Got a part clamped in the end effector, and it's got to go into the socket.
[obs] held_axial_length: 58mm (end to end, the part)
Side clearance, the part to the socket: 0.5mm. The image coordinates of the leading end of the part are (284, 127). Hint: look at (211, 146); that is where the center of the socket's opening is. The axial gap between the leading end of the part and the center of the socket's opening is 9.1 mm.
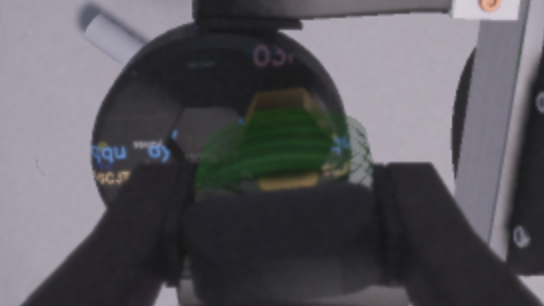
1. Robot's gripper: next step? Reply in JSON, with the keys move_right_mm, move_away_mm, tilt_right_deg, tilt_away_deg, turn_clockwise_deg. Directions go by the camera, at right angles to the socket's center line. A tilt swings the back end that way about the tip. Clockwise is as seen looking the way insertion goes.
{"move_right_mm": -15.0, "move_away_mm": 10.4, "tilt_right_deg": 0, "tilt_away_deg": 0, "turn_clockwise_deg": 5}
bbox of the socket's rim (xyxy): [167, 108, 255, 184]
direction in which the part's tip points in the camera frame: [0.01, -0.28, 0.96]
